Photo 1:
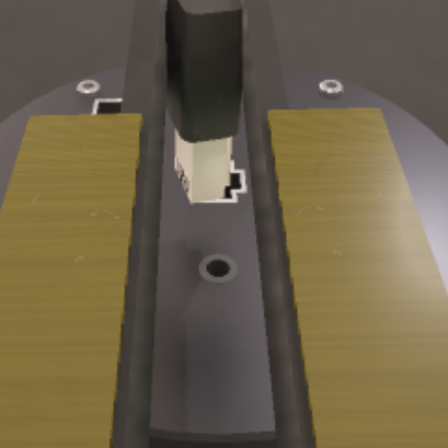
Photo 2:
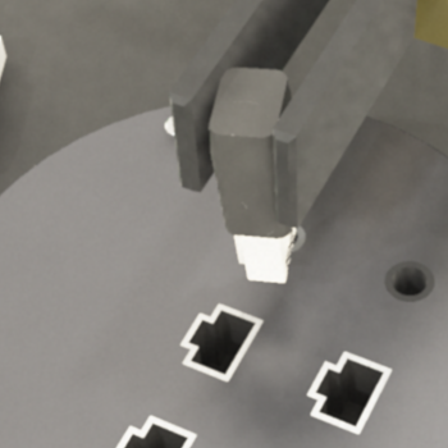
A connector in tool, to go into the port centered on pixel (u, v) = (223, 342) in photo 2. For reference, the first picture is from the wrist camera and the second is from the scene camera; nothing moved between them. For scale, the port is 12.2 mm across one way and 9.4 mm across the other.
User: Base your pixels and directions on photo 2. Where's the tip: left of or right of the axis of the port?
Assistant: right

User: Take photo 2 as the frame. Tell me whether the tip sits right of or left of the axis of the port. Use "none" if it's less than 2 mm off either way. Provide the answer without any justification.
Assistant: right

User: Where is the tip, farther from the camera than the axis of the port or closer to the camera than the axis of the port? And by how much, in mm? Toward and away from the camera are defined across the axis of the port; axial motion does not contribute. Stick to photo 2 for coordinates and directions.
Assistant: farther, 10.0 mm

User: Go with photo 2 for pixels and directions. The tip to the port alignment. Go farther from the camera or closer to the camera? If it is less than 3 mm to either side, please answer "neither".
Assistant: closer

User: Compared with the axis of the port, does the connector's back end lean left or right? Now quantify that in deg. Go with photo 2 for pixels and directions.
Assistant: left, 2 degrees

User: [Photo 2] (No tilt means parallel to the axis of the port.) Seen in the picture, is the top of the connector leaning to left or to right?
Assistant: left

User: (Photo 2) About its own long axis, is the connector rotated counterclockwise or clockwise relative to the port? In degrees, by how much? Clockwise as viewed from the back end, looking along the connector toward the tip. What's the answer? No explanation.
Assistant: counterclockwise, 16 degrees

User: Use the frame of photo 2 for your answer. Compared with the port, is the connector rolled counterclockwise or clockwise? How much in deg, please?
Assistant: counterclockwise, 16 degrees
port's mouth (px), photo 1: (214, 181)
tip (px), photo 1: (198, 183)
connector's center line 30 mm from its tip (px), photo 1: (203, 49)
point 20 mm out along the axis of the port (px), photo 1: (215, 105)
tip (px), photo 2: (272, 255)
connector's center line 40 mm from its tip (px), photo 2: (249, 105)
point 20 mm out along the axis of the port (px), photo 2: (213, 277)
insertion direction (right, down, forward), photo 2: [0.06, 0.59, 0.80]
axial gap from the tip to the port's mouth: 10.9 mm
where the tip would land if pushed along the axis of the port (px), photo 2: (275, 290)
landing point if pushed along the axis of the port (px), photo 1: (198, 225)
